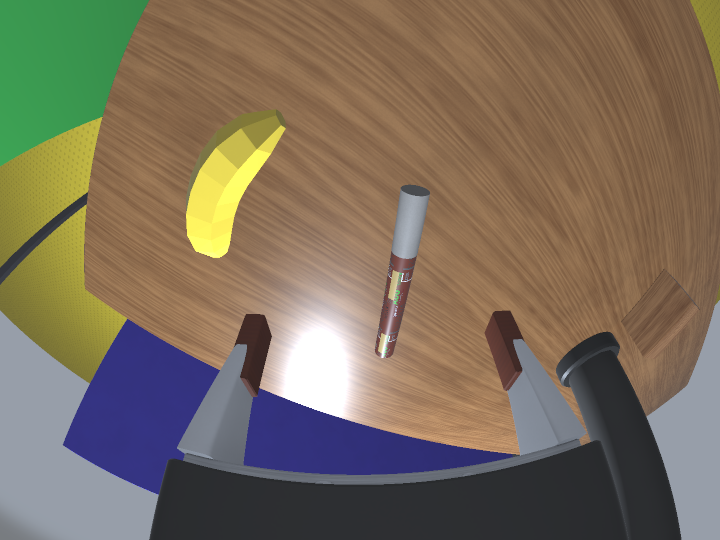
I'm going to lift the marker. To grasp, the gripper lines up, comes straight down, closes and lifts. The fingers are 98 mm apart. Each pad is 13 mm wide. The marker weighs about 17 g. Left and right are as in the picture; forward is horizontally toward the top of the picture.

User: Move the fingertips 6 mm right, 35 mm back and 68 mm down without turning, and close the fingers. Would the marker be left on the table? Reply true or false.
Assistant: false
